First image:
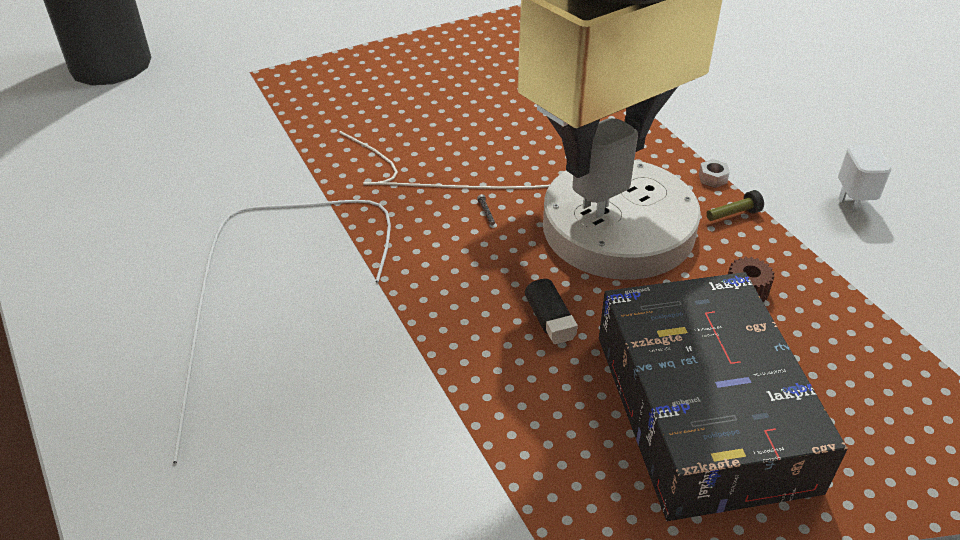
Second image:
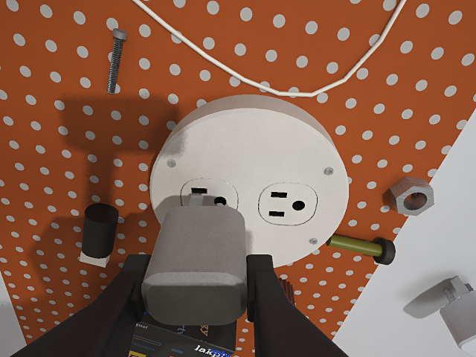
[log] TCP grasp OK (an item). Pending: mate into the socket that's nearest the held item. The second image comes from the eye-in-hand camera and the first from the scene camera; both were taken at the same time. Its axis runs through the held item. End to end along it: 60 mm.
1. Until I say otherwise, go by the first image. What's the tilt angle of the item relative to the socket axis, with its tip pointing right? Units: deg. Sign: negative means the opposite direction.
0
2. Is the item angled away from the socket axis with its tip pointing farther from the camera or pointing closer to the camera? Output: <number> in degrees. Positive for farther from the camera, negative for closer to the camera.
-3
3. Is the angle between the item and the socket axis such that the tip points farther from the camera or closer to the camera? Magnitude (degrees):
closer, 3 degrees
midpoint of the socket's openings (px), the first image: x=598, y=213
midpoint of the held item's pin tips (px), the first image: x=598, y=209
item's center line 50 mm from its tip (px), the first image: x=606, y=145
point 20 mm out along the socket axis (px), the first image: x=600, y=190
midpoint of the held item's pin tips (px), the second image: x=208, y=206
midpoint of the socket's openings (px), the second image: x=209, y=201
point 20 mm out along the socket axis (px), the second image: x=204, y=226
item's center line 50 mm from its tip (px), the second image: x=197, y=282
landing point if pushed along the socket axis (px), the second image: x=209, y=201
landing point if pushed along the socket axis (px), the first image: x=598, y=214
